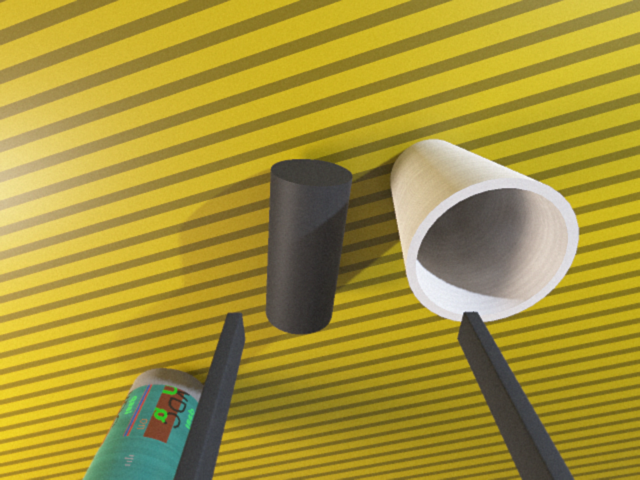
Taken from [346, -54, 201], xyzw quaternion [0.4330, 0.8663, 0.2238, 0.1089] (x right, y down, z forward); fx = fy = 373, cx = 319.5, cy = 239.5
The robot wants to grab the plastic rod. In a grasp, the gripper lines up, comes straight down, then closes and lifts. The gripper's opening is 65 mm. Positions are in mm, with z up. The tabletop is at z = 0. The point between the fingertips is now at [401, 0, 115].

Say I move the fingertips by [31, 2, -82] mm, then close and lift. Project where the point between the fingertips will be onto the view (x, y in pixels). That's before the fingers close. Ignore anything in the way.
[304, 256]

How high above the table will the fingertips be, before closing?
33 mm

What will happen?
It slips out of the fingers as they lift.

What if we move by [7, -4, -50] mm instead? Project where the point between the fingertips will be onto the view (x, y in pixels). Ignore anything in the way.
[324, 248]

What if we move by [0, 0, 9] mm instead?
[354, 344]
